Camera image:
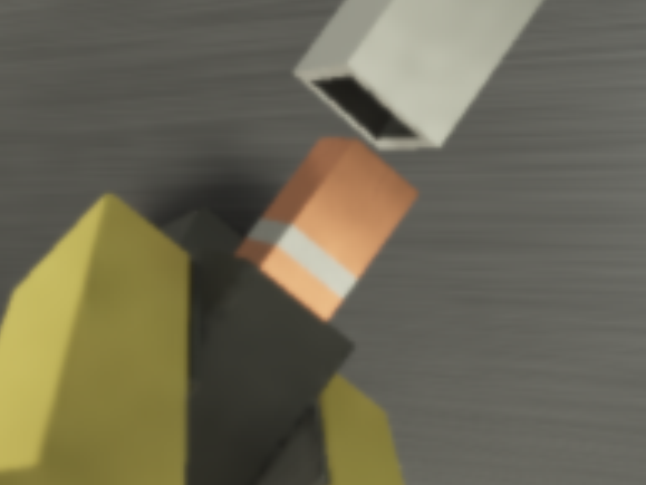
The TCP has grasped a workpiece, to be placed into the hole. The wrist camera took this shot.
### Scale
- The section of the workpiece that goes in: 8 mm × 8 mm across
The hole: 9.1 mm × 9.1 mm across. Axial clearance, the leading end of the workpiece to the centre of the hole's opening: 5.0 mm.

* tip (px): (370, 163)
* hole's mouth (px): (364, 108)
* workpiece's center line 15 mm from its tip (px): (273, 294)
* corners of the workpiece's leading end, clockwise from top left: (322, 135), (356, 137), (420, 192), (382, 188)
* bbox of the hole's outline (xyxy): [309, 75, 420, 139]
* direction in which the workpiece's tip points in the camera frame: [0.59, -0.80, 0.08]
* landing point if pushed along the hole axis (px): (401, 120)
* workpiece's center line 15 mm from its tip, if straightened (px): (276, 295)
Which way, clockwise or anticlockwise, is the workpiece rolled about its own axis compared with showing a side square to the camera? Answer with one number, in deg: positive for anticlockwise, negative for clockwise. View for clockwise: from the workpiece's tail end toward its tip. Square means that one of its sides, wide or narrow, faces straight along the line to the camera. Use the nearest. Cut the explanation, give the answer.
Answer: -20.4
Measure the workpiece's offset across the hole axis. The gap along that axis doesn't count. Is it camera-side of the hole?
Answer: Yes.
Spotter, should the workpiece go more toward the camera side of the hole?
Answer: No
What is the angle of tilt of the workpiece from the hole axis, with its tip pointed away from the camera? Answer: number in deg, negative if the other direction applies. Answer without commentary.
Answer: -3.1
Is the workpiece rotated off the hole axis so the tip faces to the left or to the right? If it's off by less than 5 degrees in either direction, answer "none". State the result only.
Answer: none
